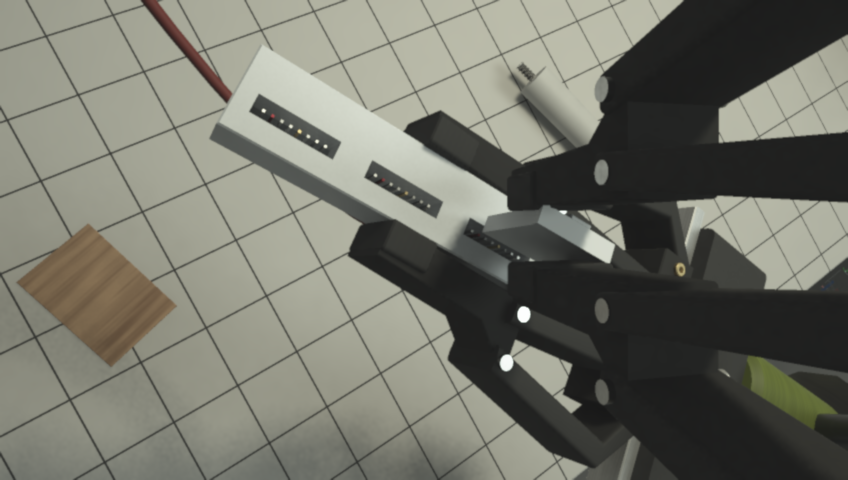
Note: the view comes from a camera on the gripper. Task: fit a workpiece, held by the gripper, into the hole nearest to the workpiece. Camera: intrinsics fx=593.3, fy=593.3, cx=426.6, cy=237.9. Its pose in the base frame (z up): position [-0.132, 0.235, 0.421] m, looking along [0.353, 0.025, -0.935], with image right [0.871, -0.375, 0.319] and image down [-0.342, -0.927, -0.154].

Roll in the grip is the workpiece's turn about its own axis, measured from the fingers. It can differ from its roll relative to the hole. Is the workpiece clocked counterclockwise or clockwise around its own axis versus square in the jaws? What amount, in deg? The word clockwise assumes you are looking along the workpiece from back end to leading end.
Clockwise, 26°

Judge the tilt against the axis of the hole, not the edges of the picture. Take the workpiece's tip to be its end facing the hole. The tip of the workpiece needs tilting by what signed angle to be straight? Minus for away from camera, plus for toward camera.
-2°

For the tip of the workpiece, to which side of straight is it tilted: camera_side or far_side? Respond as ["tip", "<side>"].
["tip", "camera_side"]

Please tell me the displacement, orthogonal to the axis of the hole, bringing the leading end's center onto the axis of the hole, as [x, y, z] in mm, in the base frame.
[-2.0, 0.4, 0.2]

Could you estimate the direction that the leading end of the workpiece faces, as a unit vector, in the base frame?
[-0.12, 0.13, -0.98]

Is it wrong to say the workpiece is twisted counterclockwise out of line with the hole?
No

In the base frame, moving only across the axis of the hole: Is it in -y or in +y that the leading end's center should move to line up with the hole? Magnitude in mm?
+y, 0.4 mm

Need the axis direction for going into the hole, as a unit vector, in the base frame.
[-0.10, 0.10, -0.99]

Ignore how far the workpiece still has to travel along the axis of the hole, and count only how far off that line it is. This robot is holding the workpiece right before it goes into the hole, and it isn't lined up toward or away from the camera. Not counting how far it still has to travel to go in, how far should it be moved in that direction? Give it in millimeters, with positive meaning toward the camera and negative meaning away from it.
+2.0 mm

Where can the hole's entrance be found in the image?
[498, 244]

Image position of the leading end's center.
[515, 241]

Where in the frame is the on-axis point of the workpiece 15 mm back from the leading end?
[550, 237]

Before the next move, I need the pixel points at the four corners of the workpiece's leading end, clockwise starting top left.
[487, 216], [548, 250], [543, 265], [481, 232]

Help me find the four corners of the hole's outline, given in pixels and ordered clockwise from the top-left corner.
[469, 217], [531, 253], [525, 270], [463, 234]

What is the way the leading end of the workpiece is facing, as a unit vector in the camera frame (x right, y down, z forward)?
[-0.47, 0.08, 0.88]

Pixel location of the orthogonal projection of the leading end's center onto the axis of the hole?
[510, 242]

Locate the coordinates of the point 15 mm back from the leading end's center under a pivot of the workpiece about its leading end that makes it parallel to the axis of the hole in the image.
[548, 236]
